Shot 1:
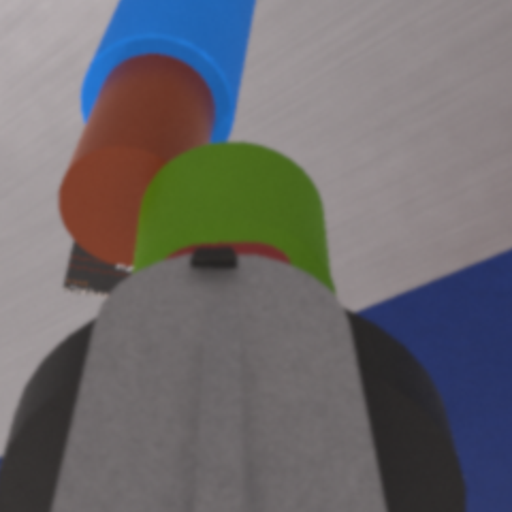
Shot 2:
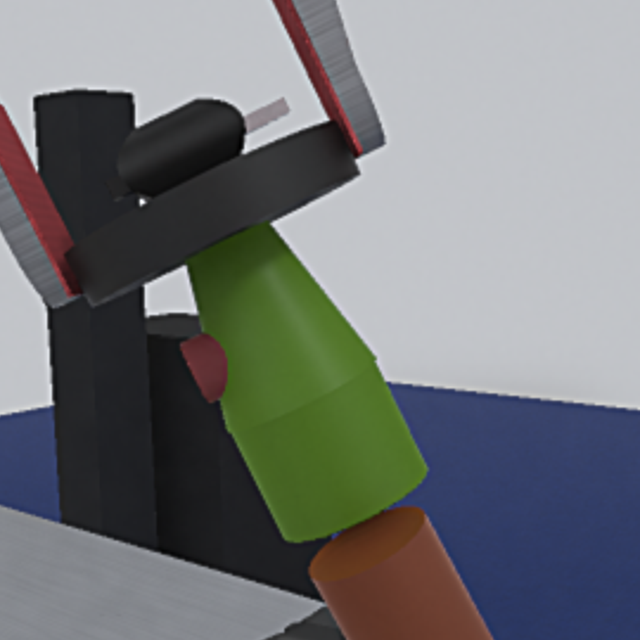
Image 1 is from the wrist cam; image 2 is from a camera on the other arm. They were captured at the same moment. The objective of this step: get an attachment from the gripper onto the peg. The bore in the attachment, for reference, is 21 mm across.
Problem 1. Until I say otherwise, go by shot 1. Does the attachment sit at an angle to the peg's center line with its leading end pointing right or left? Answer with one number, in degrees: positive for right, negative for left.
-5
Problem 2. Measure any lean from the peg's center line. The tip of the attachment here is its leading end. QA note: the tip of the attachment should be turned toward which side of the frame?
Right
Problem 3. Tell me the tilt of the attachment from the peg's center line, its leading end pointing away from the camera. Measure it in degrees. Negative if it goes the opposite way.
-1
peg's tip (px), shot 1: [125, 208]
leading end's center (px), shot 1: [231, 222]
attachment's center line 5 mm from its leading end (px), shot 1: [231, 241]
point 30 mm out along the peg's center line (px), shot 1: [89, 324]
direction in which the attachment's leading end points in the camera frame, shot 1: [0.01, -0.63, 0.77]
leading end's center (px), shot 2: [355, 502]
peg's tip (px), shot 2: [366, 542]
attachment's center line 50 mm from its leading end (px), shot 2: [226, 241]
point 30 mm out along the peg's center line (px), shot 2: [276, 379]
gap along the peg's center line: 1.3 mm
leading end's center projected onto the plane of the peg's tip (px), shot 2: [359, 509]
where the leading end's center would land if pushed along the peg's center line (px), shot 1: [232, 217]
